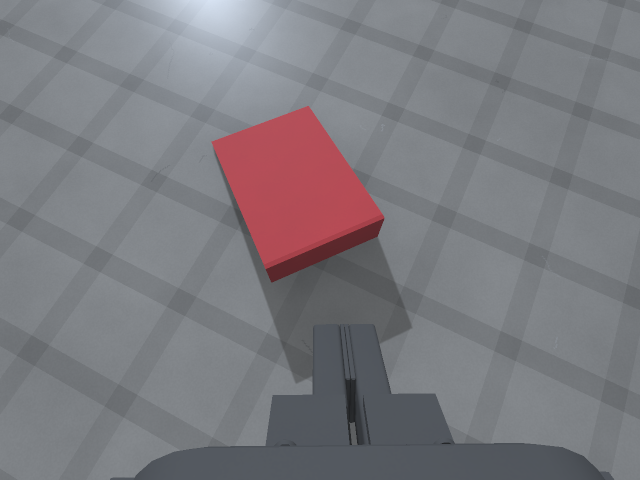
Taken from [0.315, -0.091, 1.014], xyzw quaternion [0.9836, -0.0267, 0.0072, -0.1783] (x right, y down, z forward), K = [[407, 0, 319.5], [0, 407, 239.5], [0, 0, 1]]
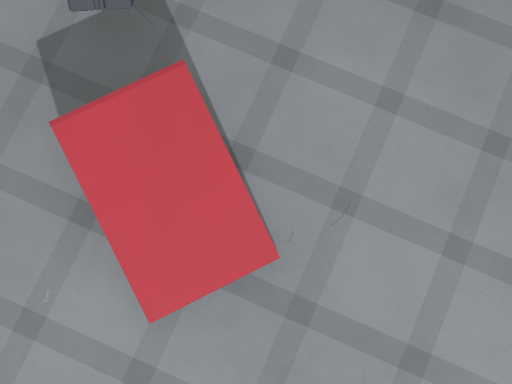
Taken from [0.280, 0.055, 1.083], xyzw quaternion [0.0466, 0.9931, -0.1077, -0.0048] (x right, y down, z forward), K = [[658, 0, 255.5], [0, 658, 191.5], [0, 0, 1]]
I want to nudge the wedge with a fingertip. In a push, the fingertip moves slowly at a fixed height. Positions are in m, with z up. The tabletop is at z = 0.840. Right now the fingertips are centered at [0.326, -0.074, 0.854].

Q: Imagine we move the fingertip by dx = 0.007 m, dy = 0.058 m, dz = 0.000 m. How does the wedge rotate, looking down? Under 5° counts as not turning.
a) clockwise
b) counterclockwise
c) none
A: b

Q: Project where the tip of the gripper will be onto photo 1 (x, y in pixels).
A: [349, 205]

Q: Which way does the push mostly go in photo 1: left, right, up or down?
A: up

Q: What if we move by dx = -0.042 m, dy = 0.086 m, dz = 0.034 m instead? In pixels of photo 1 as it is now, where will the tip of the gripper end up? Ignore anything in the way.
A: [219, 104]

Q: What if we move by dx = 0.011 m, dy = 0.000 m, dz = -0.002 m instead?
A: [371, 342]

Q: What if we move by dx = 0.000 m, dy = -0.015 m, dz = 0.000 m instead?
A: [346, 384]

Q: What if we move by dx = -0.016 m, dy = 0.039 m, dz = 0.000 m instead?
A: [297, 249]
